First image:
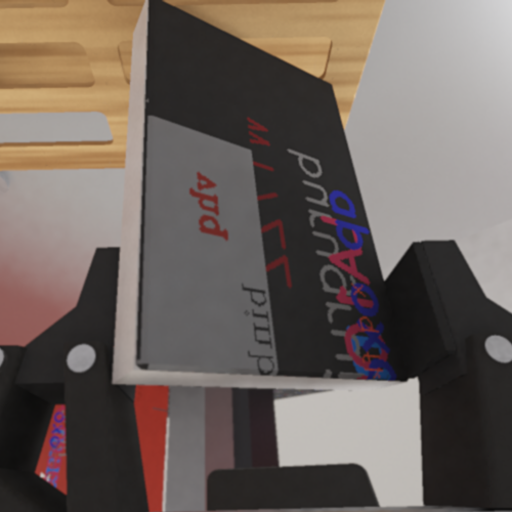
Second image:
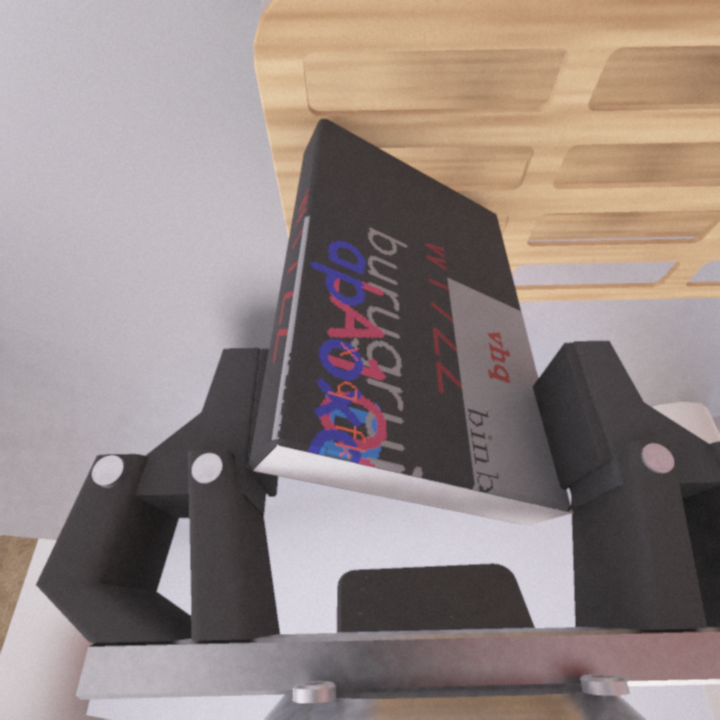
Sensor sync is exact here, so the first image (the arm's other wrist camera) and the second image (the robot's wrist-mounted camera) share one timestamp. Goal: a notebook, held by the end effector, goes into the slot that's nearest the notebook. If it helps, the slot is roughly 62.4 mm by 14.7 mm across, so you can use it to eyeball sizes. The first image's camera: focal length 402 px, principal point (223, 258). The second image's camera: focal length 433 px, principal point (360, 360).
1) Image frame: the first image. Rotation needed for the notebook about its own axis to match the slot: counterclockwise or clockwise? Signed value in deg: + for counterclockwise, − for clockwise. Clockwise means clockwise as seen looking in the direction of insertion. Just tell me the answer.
29

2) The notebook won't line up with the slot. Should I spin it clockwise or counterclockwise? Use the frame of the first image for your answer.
Spin it 29° counterclockwise.

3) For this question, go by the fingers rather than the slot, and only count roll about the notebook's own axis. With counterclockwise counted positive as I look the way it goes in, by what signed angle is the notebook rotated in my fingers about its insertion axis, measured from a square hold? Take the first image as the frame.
-29°

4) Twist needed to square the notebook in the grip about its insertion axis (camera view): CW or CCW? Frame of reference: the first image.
CCW

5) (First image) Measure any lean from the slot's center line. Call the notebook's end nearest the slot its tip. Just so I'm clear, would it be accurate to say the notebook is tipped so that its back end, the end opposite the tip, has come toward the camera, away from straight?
No

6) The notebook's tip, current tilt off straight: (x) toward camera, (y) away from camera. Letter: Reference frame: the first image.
x

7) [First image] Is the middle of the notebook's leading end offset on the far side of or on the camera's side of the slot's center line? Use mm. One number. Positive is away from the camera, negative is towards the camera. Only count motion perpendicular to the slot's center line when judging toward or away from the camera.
-2.2

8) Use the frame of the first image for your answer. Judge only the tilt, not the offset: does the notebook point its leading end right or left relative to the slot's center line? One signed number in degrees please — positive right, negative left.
-2

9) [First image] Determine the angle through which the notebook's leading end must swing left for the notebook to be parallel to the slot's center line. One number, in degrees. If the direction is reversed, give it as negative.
-2
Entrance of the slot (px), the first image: (225, 63)
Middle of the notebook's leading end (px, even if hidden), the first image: (241, 62)
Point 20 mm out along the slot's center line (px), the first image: (226, 106)
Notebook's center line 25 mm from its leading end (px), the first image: (249, 126)
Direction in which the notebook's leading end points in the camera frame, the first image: [-0.06, -0.89, 0.45]
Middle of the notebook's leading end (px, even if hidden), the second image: (406, 187)
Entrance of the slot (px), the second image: (421, 170)
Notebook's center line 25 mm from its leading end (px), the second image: (409, 243)
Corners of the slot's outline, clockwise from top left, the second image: (312, 149), (536, 145), (520, 190), (317, 193)
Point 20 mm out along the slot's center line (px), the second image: (428, 218)
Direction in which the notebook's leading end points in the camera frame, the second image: [0.02, -0.82, 0.57]
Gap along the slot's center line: 3.8 mm
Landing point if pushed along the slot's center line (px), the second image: (405, 178)
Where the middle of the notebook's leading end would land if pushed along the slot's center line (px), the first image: (240, 54)
